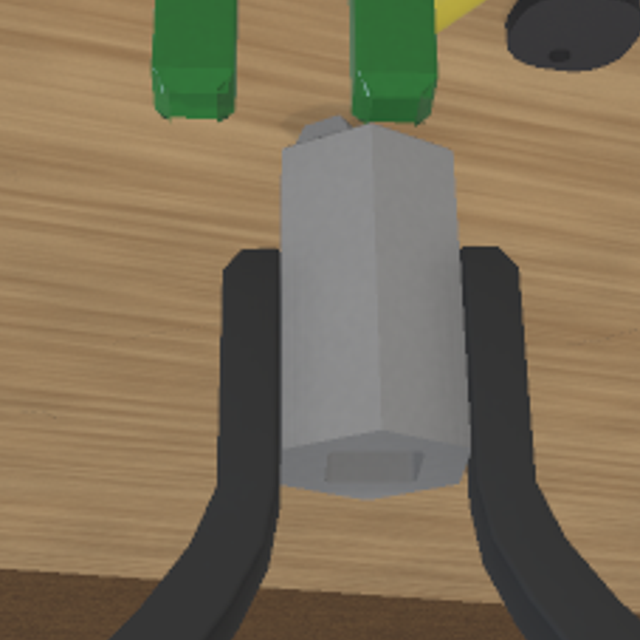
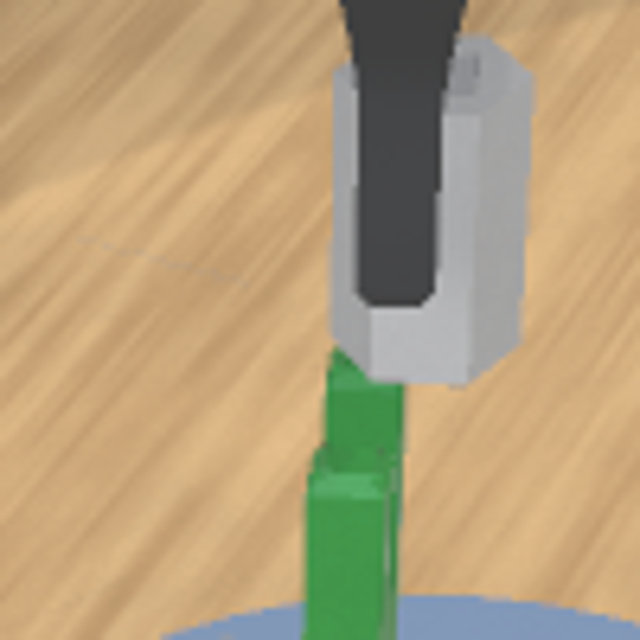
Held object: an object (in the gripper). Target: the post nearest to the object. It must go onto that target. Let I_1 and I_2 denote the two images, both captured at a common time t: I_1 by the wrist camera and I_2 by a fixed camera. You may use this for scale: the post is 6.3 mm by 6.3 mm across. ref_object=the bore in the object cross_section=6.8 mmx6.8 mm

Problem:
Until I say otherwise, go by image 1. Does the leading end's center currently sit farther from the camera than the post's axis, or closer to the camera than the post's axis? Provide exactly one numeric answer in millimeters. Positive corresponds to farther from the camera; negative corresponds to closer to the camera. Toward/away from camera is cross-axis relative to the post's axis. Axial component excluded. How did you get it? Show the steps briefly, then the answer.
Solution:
Image 1: leading end at (364, 171), post at (394, 110)
Image 2: leading end at (424, 342), post at (367, 356)
Let g be the gap along the axis, d the offset away from image 1's camera, and s the offset to the right in image 1
s ≈ -2.5 mm
In image 1 it looks 4.7 mm out along the axis: 0.85 g + 0.53 d + 0.01 s = 4.7
In image 2 it looks 4.5 mm across the axis (right is positive): 1.0 d - 0.03 s = 4.5
Solving: g = 2.8 mm, d = 4.4 mm
So: 4.4
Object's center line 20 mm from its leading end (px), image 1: (372, 411)
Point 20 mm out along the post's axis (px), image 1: (403, 351)
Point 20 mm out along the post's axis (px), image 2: (375, 140)
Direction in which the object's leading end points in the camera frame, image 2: [0.08, 0.81, 0.57]
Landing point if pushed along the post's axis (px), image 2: (423, 372)
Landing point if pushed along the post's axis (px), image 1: (363, 140)
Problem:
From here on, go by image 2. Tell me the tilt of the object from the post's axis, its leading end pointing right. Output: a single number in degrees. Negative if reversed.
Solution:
1
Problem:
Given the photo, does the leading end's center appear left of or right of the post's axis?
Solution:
Right
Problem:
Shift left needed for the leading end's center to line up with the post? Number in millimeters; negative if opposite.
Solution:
4.5
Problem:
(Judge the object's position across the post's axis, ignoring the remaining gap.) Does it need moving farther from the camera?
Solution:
Yes.
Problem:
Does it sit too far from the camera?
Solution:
No.
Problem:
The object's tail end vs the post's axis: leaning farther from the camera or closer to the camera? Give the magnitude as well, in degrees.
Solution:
0°
